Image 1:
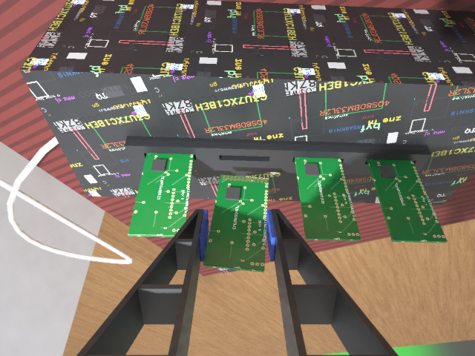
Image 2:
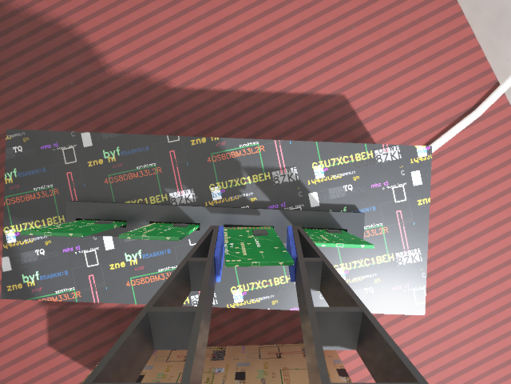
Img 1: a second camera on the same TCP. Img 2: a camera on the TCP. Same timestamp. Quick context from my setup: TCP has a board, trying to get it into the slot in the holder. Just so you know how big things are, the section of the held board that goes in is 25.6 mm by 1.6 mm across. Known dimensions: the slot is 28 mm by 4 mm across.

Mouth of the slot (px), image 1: (244, 158)
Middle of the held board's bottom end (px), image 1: (244, 177)
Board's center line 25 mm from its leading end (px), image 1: (240, 213)
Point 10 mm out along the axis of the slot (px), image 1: (244, 172)
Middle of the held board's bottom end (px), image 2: (248, 228)
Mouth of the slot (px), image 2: (248, 228)
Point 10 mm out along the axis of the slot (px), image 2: (248, 230)
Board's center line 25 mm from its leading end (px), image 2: (252, 241)
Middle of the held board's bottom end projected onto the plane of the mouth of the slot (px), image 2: (248, 226)
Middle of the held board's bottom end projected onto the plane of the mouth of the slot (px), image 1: (244, 160)

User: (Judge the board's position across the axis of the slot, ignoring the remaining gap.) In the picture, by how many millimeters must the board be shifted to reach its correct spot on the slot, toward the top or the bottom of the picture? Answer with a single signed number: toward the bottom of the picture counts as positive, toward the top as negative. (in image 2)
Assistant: +1.5 mm

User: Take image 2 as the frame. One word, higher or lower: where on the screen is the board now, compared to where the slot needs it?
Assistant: higher

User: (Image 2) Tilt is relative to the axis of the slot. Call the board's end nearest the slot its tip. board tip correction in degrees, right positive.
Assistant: 6

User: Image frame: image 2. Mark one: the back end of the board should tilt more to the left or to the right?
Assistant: left

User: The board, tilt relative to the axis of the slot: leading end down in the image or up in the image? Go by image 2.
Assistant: Up

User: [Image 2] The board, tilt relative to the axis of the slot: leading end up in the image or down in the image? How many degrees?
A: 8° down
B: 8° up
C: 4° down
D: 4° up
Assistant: B

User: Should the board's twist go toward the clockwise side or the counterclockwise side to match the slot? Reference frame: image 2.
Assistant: clockwise

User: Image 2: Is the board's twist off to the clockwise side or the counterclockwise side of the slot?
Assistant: counterclockwise

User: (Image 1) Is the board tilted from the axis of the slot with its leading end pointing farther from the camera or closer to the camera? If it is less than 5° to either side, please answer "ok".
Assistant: Farther

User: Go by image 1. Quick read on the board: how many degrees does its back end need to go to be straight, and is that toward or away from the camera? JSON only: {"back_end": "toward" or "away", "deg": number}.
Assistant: {"back_end": "away", "deg": 8}

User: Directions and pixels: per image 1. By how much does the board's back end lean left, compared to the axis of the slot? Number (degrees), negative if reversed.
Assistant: 5

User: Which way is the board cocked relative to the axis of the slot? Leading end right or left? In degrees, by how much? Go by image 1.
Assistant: 5° right
